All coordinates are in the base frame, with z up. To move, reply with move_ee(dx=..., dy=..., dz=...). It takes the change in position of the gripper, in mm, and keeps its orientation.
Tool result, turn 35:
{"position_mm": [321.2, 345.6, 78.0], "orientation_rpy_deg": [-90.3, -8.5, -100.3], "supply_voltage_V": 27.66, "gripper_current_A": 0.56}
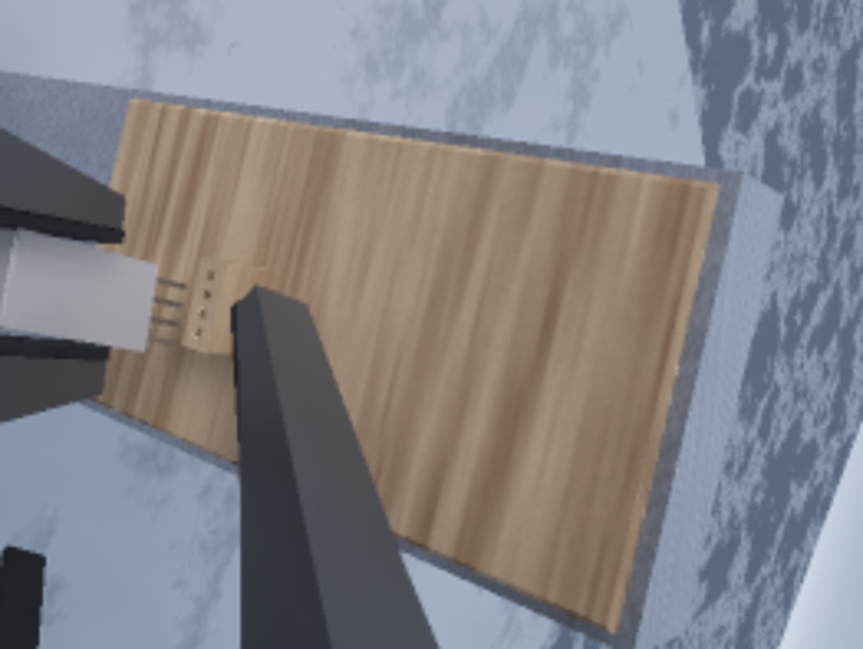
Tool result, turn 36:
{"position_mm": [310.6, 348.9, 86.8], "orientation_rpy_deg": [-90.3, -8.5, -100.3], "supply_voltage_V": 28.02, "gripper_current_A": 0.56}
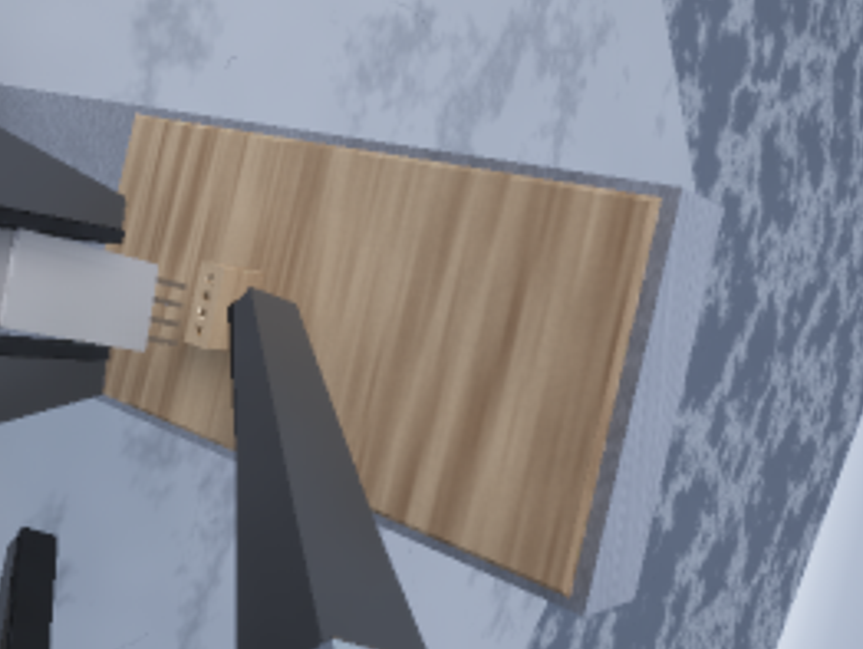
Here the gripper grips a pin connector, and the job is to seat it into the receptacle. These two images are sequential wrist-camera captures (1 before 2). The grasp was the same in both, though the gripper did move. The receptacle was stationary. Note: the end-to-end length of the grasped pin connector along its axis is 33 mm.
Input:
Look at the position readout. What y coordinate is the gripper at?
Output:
348.9

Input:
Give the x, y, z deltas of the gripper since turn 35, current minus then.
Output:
[-10.6, 3.3, 8.8]

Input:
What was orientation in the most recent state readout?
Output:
[-90.3, -8.5, -100.3]
